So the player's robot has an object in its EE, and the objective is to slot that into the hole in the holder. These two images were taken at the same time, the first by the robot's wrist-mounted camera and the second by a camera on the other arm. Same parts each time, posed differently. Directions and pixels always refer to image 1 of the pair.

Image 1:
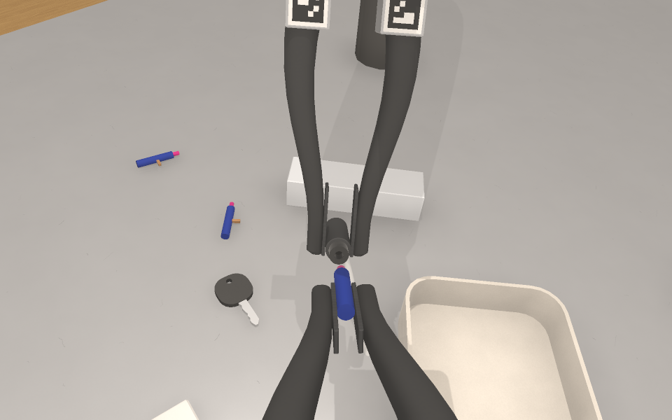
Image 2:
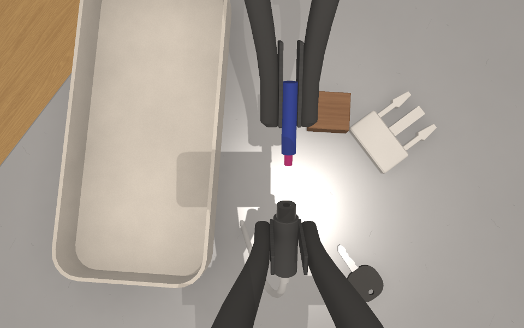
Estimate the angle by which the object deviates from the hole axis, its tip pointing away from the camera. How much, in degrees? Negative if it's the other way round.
0
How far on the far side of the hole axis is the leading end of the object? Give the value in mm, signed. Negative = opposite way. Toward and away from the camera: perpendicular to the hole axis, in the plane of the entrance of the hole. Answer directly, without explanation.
-3
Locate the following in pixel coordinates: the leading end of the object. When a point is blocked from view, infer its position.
[340, 268]

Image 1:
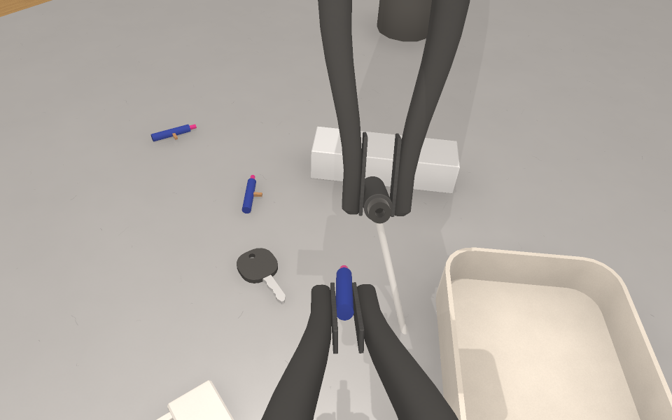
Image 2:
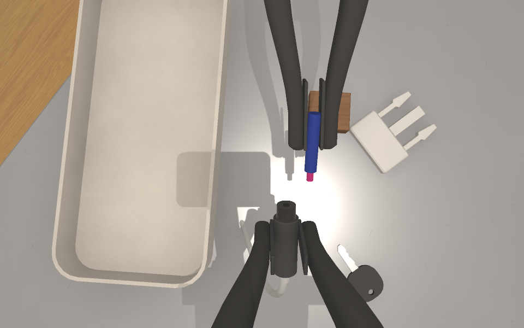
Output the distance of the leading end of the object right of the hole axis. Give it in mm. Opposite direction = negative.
-18
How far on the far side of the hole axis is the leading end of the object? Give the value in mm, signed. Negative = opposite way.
21
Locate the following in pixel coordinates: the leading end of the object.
[343, 268]

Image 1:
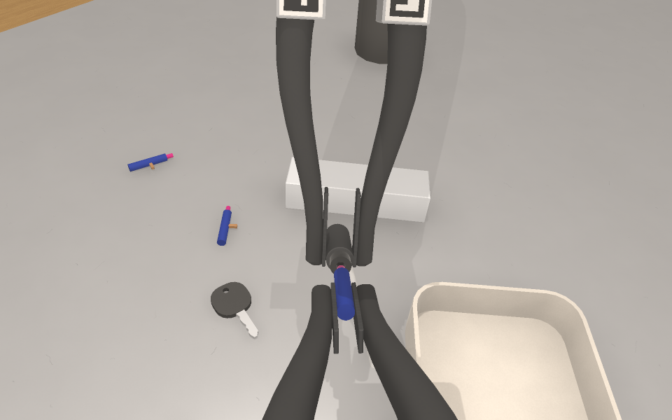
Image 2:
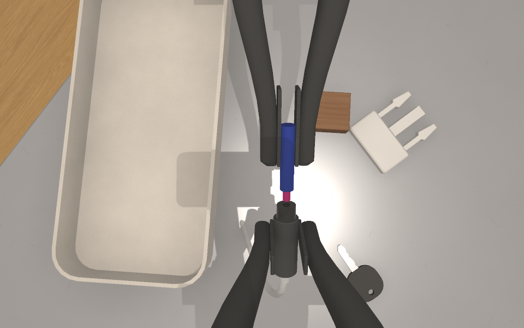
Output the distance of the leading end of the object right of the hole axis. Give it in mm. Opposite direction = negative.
0
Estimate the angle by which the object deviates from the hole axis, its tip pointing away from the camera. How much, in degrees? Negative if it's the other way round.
0
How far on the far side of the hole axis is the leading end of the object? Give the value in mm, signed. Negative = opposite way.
0
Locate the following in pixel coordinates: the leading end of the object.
[340, 268]

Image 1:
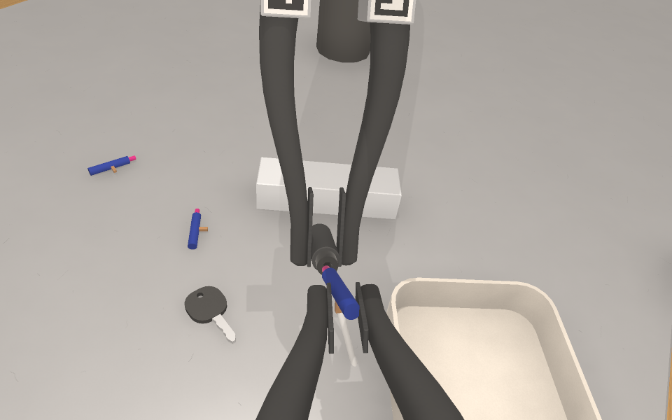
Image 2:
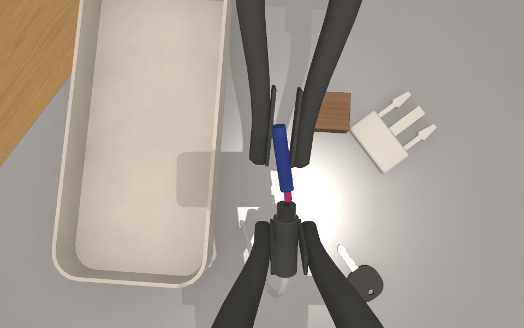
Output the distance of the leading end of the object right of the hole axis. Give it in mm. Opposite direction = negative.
-1
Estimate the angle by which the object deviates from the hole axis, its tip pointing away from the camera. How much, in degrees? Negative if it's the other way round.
-2
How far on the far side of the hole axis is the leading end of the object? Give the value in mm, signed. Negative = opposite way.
0
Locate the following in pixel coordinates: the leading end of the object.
[325, 269]

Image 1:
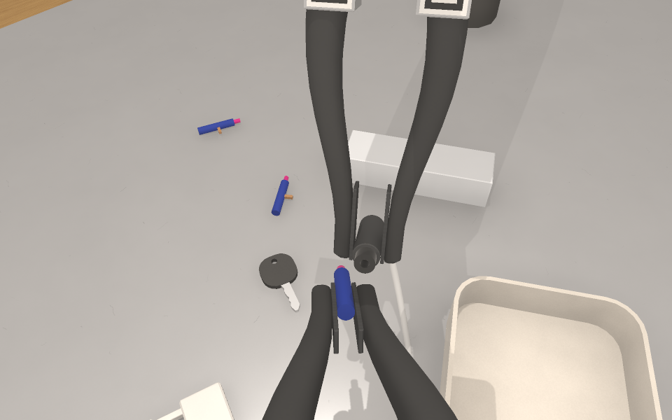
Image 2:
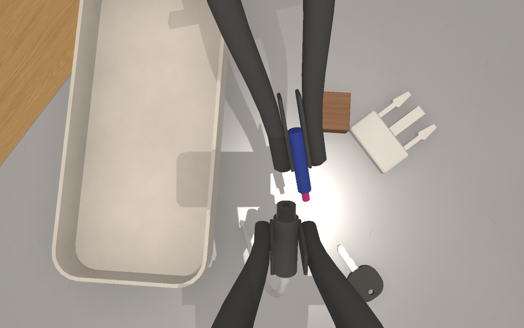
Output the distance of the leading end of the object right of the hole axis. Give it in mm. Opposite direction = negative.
-9
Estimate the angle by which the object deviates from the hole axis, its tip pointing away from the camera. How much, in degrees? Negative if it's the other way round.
8
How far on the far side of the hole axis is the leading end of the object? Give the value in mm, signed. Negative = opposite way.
4
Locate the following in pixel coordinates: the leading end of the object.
[340, 268]
